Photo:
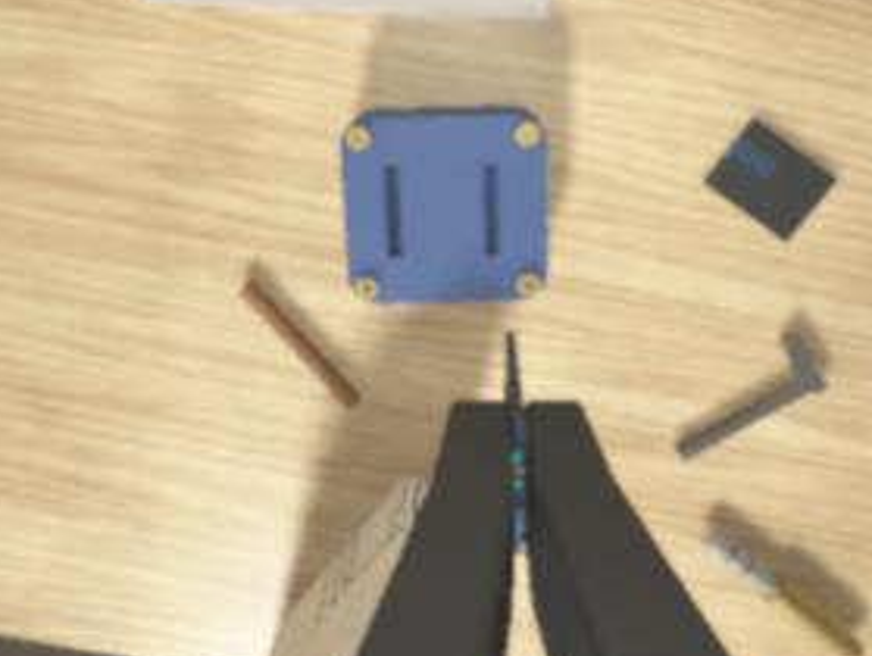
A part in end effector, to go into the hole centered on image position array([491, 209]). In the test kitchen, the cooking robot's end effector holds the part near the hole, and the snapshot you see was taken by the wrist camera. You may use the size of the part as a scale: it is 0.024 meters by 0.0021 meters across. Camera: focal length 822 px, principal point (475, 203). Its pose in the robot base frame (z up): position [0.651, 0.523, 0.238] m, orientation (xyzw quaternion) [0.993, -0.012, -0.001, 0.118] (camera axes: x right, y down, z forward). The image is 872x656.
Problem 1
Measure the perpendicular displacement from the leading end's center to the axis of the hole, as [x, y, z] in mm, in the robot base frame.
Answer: [-1.8, 17.3, 0.0]

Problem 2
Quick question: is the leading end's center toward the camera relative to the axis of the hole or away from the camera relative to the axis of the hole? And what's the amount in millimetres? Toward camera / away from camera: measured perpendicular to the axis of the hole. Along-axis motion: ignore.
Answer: Away, 17 mm

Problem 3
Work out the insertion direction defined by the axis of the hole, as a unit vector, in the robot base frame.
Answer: [0.00, 0.00, -1.00]

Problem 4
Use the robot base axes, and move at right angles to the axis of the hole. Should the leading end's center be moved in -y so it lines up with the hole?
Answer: No

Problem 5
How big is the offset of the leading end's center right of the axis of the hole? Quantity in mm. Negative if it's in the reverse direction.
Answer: 1

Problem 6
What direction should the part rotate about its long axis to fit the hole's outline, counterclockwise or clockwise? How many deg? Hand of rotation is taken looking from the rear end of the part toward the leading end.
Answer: Counterclockwise, 1°

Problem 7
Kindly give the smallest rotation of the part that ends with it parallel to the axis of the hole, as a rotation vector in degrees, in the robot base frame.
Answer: [-3, 0, 0]

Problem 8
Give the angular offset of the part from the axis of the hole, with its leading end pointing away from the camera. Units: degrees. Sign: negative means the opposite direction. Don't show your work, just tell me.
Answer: -3

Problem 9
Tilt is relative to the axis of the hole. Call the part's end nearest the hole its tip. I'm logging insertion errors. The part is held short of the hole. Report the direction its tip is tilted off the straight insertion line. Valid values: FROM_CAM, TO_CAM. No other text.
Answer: TO_CAM

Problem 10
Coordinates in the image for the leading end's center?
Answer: (509, 388)

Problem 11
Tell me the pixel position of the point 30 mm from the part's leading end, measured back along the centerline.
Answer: (517, 482)

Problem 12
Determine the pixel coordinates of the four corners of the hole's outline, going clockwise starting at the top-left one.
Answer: (483, 164), (496, 163), (498, 253), (485, 254)

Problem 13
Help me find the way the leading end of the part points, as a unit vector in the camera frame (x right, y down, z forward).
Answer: [0.00, -0.28, 0.96]

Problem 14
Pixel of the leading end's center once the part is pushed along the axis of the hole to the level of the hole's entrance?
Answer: (498, 269)
